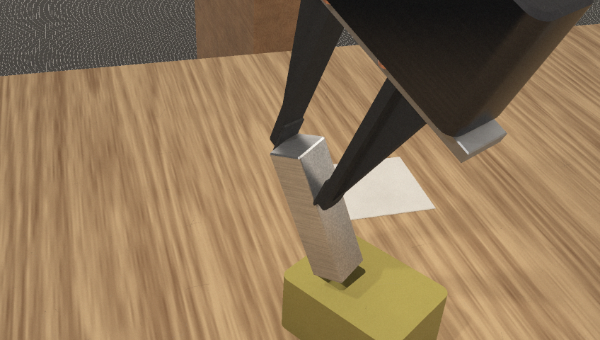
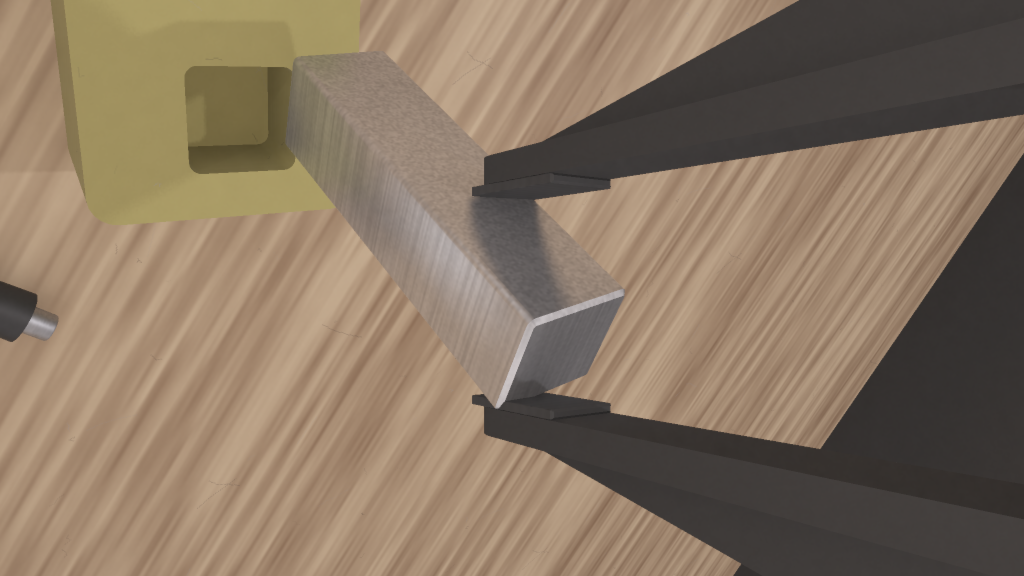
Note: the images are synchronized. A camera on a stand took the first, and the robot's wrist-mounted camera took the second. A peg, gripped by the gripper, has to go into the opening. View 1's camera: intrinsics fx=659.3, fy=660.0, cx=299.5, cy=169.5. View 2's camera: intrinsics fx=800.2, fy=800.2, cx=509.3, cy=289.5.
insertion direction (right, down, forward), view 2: [-0.51, -0.41, 0.76]
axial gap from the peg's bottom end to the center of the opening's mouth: 18.0 mm
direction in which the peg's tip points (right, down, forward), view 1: [0.29, 0.84, 0.47]
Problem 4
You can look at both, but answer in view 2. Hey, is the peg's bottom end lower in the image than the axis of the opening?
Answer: no
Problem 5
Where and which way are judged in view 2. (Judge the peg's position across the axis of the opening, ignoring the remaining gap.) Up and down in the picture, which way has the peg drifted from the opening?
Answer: Up
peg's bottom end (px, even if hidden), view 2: (333,96)
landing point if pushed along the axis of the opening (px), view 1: (335,291)
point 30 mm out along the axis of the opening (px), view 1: (343,231)
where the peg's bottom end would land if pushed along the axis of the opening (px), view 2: (305,78)
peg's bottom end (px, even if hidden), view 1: (338,267)
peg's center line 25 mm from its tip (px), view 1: (326,231)
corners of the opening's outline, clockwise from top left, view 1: (310,271), (336,251), (367,271), (342,291)
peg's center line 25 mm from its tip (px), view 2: (394,165)
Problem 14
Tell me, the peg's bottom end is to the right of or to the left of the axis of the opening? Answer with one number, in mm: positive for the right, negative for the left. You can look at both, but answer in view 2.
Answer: 15.1
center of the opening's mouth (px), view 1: (338,271)
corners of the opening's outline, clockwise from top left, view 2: (183,65), (295,67), (295,169), (189,174)
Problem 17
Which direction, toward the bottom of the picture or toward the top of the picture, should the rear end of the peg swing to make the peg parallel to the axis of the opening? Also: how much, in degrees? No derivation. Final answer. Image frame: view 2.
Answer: up, 19 degrees
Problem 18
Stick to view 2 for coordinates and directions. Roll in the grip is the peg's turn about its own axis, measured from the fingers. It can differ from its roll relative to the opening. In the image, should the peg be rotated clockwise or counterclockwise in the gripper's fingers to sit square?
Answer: clockwise
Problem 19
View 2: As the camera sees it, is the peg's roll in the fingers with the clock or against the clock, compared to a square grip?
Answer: against the clock
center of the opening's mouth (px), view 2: (242,120)
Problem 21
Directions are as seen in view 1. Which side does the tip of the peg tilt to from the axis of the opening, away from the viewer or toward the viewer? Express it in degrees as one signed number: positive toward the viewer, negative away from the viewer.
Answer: 3
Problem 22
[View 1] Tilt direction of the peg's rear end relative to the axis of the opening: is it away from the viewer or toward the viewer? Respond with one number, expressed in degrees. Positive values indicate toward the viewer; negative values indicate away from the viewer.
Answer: -3
